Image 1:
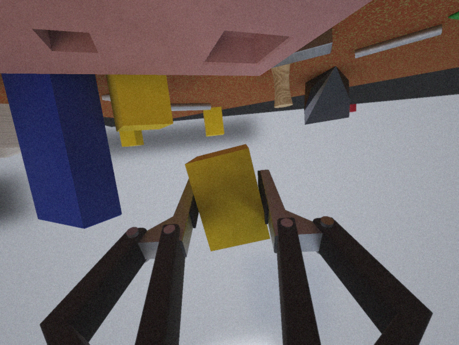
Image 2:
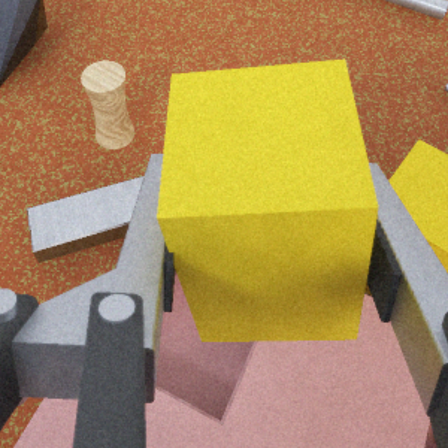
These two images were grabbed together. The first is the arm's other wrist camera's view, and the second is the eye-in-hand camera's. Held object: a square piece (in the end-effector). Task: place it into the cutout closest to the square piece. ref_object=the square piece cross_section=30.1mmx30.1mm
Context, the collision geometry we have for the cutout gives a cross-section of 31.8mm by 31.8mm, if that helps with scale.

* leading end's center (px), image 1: [219, 152]
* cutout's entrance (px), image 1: [244, 52]
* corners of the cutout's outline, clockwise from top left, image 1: [225, 31], [291, 37], [256, 65], [204, 63]
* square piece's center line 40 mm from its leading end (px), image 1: [237, 222]
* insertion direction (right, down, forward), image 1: [-0.11, -0.98, -0.14]
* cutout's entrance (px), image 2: [193, 336]
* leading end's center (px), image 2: [273, 270]
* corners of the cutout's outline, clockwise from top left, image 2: [170, 266], [266, 311], [220, 420], [116, 362]
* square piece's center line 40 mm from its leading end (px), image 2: [261, 152]
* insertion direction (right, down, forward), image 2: [0.02, 0.64, 0.76]
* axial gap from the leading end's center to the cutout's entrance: 48 mm
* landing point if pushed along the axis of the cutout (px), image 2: [257, 343]
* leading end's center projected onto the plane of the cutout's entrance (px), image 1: [207, 55]

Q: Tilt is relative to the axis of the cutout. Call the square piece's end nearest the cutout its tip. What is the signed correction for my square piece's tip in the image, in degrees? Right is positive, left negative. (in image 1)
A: 7.8°

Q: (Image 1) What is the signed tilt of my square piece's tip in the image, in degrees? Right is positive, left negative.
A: -7.8°

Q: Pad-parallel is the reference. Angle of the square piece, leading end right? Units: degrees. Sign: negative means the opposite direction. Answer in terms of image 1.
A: -9.9

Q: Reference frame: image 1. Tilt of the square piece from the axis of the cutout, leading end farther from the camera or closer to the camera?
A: closer

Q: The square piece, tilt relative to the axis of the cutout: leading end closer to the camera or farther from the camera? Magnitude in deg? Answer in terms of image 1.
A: closer, 2.9°

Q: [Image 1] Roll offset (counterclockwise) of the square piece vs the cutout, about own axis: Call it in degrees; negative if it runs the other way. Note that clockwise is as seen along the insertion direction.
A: 24.6
